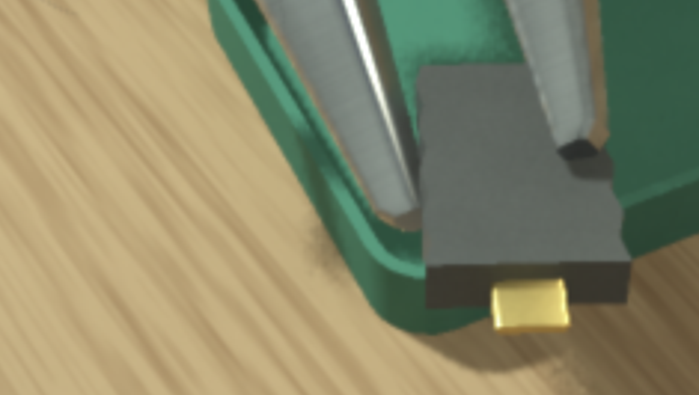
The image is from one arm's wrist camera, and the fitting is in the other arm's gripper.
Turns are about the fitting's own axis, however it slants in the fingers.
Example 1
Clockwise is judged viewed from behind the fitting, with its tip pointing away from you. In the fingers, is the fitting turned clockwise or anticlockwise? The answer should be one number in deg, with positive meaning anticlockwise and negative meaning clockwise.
28
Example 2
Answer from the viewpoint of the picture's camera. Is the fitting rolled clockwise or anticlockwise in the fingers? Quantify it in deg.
Clockwise, 28°
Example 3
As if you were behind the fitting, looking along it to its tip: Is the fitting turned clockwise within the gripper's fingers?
No
